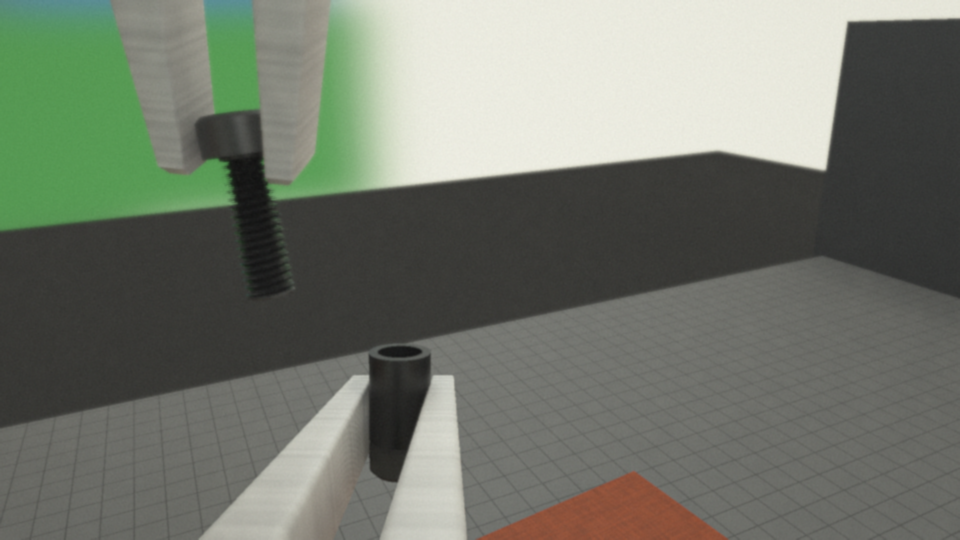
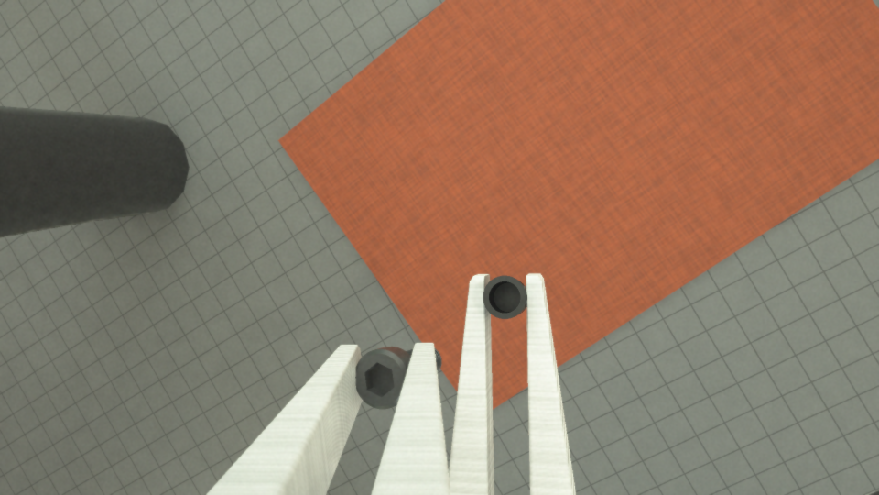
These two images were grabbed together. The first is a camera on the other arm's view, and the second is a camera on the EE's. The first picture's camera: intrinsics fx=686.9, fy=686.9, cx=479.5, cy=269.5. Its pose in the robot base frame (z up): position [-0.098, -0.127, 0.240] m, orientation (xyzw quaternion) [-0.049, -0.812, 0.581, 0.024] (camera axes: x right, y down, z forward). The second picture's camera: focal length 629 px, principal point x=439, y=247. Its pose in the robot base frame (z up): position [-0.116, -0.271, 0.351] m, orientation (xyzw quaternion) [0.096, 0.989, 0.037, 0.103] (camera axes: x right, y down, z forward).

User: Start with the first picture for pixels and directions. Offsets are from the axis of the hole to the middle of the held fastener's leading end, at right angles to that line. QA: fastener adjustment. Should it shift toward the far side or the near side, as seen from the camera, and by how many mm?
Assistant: Far side, 10.6 mm
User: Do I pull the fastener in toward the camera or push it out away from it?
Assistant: Push it out away from the camera, 10.6 mm.
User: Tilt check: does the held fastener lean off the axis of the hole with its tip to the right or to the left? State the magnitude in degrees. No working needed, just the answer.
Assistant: right, 9 degrees
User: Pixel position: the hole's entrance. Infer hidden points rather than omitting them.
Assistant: x=400, y=351
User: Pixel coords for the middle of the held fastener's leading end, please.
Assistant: x=271, y=294
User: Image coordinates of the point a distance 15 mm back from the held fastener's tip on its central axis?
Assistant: x=253, y=204
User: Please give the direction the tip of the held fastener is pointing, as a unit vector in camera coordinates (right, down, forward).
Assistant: [0.14, 0.97, 0.19]
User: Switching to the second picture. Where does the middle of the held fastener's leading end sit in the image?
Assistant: x=427, y=361
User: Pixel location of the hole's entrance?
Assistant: x=504, y=297
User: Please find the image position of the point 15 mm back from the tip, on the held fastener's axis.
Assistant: x=405, y=369
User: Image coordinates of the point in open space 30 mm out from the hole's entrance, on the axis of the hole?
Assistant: x=495, y=296
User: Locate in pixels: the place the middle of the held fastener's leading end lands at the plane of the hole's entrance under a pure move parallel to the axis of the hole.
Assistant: x=437, y=356
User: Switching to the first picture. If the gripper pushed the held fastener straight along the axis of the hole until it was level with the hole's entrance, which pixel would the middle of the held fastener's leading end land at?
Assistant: x=274, y=373
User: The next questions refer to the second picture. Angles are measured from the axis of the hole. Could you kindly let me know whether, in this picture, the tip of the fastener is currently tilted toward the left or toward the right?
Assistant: The tip is tilted toward the right.
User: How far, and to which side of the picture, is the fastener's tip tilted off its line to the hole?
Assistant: 9° to the right
